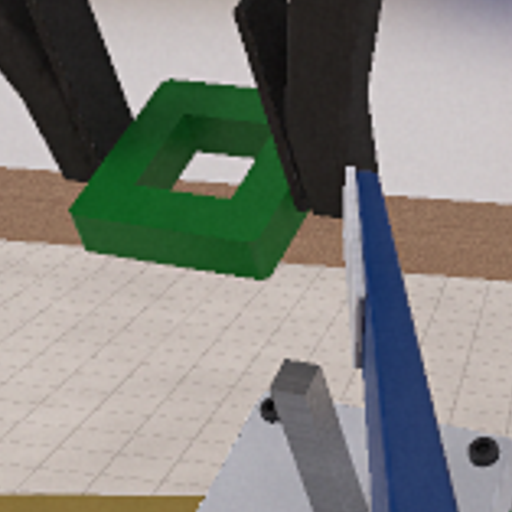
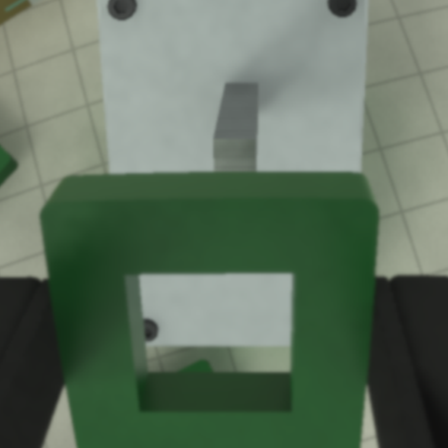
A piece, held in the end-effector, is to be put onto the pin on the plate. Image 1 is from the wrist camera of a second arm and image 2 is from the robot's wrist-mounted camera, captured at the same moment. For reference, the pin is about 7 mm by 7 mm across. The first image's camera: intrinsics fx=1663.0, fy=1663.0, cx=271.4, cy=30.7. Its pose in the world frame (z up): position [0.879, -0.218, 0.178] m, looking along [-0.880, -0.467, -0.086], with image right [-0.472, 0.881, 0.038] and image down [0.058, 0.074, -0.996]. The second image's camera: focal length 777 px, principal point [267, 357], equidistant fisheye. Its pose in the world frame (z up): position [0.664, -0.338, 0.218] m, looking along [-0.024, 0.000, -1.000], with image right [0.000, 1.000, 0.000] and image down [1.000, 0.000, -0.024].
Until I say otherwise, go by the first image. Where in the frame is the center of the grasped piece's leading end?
[219, 193]
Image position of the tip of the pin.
[294, 376]
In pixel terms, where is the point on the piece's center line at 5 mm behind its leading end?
[211, 169]
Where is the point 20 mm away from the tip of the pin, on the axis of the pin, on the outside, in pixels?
[266, 296]
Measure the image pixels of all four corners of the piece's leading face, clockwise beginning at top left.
[177, 115], [354, 136], [268, 283], [80, 252]
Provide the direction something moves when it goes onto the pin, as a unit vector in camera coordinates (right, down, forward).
[0.24, 0.78, 0.57]
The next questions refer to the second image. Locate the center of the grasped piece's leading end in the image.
[216, 309]
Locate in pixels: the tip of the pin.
[234, 159]
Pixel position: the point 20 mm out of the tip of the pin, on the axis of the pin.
[229, 205]
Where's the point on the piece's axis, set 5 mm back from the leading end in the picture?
[213, 332]
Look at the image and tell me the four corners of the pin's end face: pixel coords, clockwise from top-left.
[212, 139], [256, 139], [256, 179], [214, 179]
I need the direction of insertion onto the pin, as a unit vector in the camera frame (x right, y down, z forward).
[0.00, -0.55, 0.84]
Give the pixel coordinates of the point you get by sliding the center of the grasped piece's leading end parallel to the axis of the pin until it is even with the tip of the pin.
[232, 172]
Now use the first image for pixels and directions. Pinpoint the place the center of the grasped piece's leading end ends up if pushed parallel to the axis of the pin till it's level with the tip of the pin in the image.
[287, 386]
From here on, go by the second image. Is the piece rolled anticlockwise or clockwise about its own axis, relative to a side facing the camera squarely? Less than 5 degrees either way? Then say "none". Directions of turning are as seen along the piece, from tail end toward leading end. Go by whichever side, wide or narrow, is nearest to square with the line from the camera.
Anticlockwise
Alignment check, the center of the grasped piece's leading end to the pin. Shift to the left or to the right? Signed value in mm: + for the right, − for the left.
0.2
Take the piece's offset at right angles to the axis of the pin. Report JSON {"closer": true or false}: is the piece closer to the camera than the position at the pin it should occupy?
{"closer": false}
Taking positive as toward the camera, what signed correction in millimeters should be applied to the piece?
+2.2 mm
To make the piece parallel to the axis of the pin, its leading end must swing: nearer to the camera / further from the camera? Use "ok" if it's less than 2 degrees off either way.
ok
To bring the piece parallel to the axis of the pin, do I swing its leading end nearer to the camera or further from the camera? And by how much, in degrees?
Nearer, 1 degree
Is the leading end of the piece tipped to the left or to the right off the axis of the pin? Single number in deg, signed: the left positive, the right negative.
0
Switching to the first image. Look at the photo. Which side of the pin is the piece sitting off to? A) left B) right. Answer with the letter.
A
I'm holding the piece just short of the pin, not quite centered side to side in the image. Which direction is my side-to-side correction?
Rightward.
